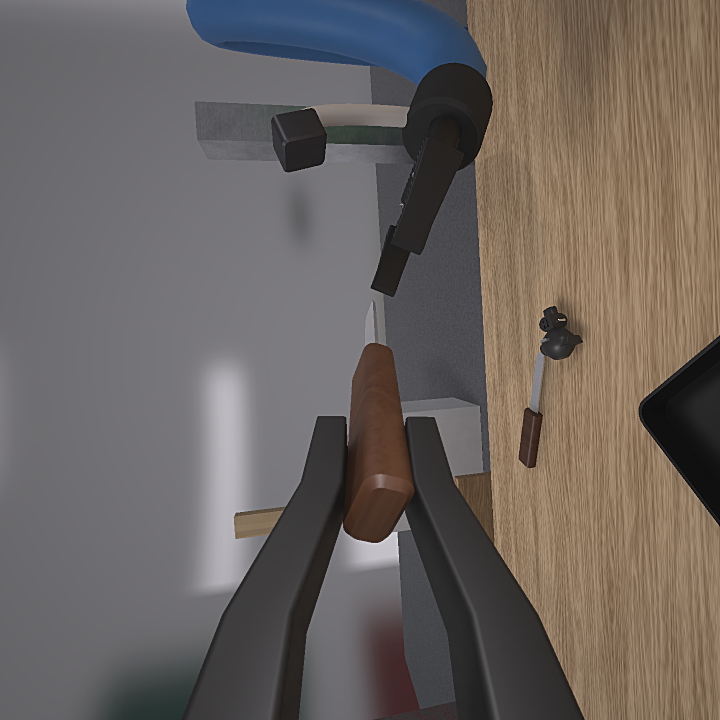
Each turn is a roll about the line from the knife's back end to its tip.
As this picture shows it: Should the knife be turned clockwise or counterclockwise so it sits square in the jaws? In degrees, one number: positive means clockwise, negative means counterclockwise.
-18.1
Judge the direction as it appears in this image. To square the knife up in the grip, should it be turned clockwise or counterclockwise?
counterclockwise
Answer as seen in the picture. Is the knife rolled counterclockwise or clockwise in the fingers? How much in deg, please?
clockwise, 18.1°
